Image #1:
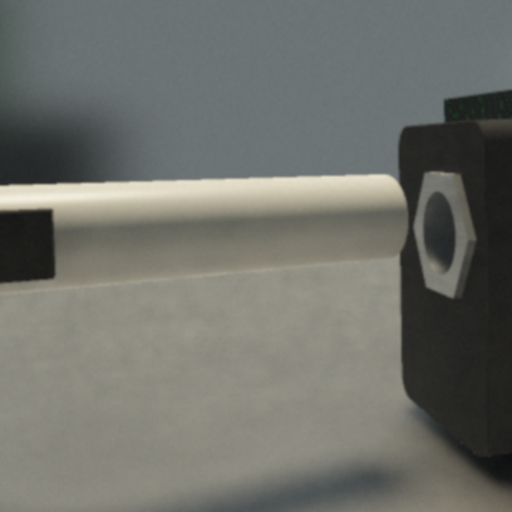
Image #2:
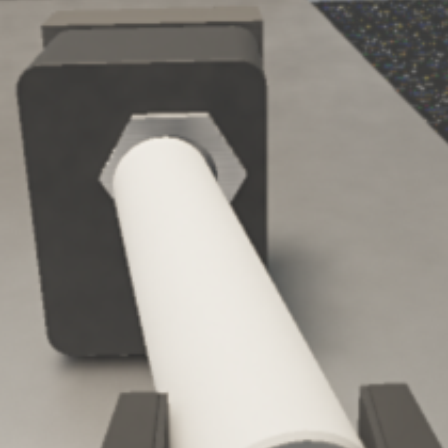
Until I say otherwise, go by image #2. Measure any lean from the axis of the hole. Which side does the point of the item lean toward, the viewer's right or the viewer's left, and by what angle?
The viewer's left, 11.9°

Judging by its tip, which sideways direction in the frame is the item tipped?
Left

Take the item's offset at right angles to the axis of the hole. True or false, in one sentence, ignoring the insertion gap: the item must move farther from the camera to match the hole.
True, it must move farther from the camera.

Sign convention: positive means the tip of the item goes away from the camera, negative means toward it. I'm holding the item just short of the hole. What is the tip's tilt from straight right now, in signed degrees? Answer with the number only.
2.6

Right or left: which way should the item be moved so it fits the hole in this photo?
right

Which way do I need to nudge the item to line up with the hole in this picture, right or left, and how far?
Right, 3 mm

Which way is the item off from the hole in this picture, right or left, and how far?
Left, 3 mm
